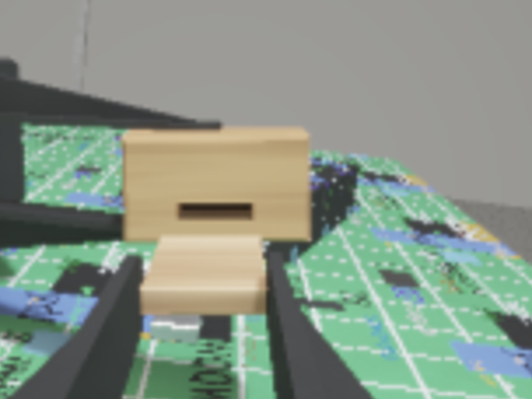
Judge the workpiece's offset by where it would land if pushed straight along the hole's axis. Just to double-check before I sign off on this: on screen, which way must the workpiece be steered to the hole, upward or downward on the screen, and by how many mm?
Downward, 3.8 mm

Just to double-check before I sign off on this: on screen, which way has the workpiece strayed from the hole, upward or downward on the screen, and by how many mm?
Upward, 3.8 mm

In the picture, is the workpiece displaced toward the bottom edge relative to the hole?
No
